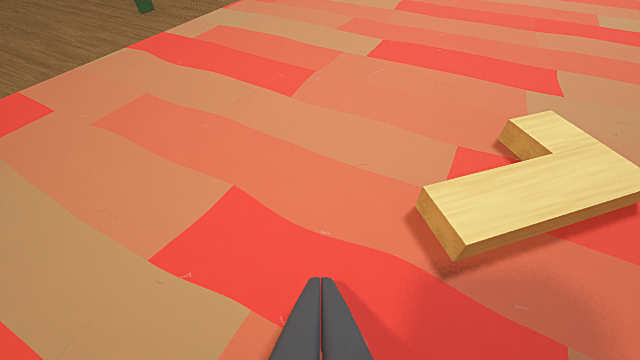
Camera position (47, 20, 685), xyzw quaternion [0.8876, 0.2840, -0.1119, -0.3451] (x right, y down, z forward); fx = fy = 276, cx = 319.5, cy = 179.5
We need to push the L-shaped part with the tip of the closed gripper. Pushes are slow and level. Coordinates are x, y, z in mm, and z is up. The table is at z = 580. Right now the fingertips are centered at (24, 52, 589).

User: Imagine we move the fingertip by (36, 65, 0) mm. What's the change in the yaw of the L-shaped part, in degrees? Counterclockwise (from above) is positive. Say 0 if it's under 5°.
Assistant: 0

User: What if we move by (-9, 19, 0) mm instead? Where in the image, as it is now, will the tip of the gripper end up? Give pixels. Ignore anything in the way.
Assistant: (328, 231)
